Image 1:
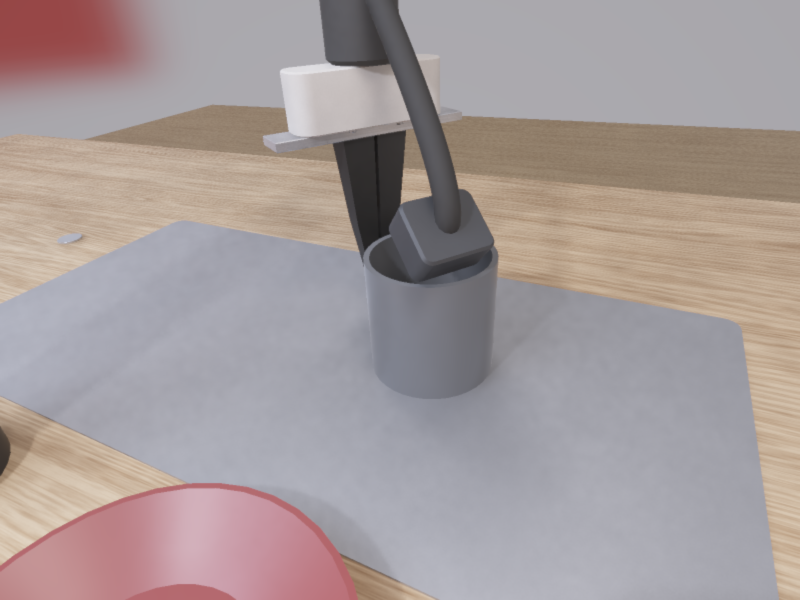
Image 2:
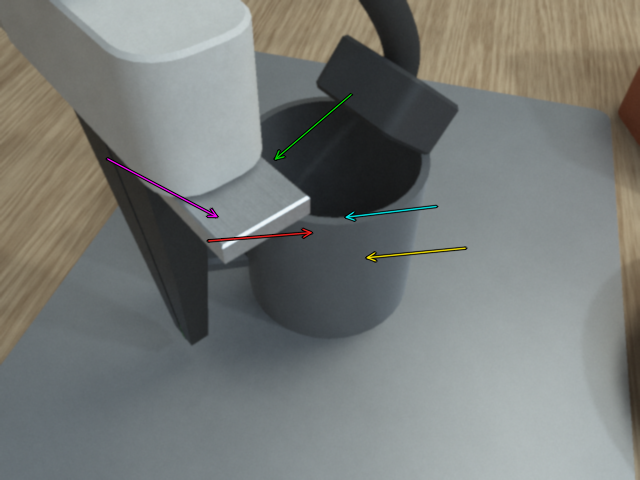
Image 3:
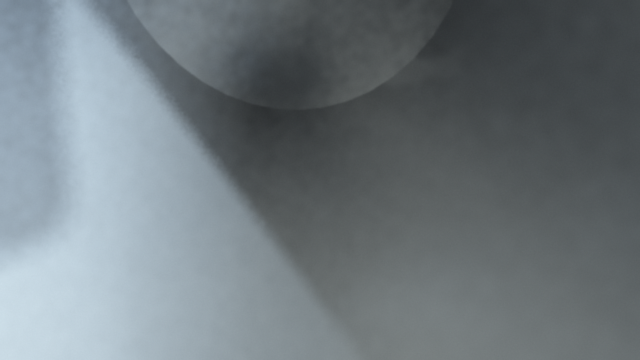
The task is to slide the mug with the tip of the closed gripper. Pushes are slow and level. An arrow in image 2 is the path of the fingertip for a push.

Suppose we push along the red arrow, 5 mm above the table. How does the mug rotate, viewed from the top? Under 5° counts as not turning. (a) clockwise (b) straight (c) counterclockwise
a
